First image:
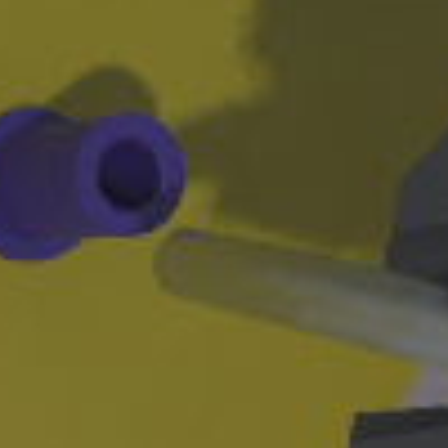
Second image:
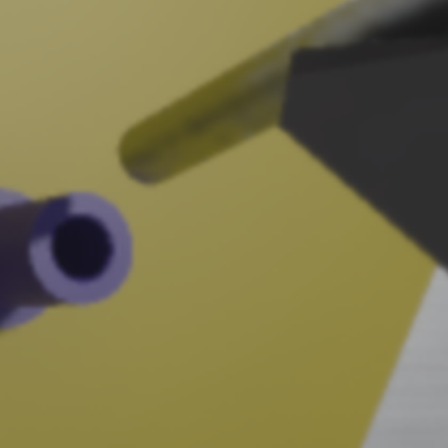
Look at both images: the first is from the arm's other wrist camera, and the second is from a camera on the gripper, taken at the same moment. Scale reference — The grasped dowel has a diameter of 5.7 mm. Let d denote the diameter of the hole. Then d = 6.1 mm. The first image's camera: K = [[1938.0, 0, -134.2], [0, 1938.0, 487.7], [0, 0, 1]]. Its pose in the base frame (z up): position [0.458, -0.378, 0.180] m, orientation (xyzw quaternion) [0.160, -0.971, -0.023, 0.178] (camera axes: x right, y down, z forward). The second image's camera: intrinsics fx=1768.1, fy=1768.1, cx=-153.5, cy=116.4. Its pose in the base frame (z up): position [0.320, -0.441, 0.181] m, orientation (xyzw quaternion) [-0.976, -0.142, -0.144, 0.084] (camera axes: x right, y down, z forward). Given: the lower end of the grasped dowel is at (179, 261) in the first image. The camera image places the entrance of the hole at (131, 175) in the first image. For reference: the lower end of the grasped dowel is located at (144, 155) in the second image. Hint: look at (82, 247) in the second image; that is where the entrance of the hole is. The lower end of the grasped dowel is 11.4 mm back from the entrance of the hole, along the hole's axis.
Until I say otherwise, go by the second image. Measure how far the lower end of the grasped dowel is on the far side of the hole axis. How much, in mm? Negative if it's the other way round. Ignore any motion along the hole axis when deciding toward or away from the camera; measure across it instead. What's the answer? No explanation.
2

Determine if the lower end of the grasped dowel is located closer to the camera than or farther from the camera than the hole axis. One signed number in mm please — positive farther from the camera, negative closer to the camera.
2

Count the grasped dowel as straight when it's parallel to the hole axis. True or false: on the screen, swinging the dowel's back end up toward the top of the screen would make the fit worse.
True

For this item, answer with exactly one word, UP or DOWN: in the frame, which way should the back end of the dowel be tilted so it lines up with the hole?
DOWN
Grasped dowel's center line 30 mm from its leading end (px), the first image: (406, 316)
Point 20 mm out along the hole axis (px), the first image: (252, 162)
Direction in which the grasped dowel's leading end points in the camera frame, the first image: [-0.36, -0.23, 0.91]
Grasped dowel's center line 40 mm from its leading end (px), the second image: (396, 20)
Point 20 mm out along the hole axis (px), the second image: (185, 235)
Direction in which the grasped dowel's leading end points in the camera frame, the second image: [-0.27, 0.25, 0.93]
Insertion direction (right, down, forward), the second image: [-0.30, 0.12, 0.94]
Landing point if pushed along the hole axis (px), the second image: (89, 167)
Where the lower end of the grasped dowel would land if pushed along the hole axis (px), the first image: (115, 262)

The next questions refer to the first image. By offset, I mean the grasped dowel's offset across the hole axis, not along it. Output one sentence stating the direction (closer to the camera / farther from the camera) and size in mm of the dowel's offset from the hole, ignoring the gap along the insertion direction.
The dowel is 2 mm closer to the camera.

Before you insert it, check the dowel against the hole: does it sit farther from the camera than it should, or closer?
Closer
